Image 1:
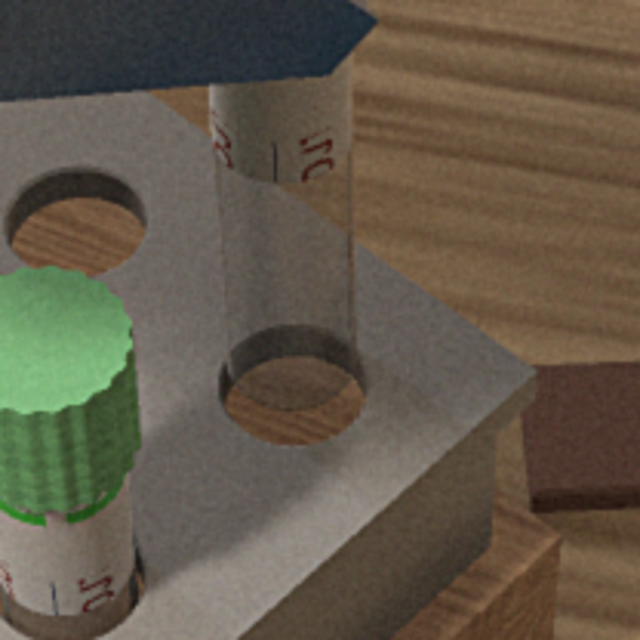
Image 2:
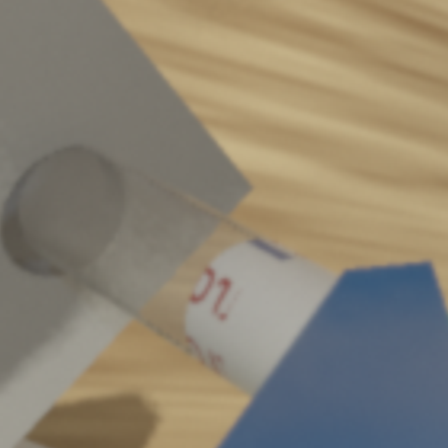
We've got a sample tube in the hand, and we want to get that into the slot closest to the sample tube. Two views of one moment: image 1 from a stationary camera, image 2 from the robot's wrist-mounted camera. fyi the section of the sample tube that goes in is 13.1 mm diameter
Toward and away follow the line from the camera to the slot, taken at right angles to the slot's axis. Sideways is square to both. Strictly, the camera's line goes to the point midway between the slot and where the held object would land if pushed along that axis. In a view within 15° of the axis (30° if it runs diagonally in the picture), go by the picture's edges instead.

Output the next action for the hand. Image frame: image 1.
Tilt the sample tube's tail end 4° to the near side, pivoting on its tip. Move the sample tube 2 mm to the near side. Then slide it straight in.
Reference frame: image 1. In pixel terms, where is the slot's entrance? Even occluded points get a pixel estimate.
[294, 384]
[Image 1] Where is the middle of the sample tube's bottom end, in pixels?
[292, 366]
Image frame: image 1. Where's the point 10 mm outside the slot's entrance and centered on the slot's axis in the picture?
[293, 322]
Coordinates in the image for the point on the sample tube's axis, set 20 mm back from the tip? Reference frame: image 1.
[286, 226]
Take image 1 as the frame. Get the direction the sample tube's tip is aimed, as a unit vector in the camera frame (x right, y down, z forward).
[0.00, 0.69, 0.72]
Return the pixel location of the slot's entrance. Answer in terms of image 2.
[67, 215]
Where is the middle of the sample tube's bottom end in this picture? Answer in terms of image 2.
[70, 201]
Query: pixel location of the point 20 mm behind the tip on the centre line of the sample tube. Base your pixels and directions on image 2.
[172, 263]
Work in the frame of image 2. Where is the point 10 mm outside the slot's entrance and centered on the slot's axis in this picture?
[116, 251]
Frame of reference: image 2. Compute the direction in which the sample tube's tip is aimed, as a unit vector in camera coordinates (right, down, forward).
[-0.68, -0.33, 0.66]
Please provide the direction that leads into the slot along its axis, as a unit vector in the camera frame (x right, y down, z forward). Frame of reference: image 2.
[-0.67, -0.39, 0.63]
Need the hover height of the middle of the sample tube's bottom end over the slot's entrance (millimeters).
1
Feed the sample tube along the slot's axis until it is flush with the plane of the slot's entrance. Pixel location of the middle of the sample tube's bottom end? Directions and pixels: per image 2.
[67, 199]
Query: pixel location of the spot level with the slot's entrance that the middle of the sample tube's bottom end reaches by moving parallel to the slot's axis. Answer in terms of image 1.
[292, 369]
